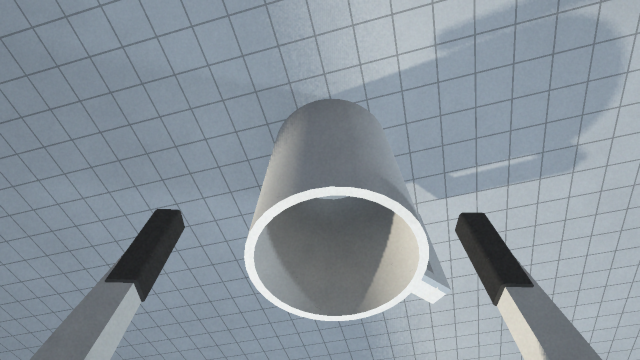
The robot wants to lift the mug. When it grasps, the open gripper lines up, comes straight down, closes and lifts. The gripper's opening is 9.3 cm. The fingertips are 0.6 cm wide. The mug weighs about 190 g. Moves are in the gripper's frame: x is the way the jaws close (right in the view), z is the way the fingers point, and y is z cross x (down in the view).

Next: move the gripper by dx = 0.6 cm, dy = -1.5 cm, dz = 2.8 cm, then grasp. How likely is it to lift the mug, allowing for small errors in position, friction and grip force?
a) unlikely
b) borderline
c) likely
a
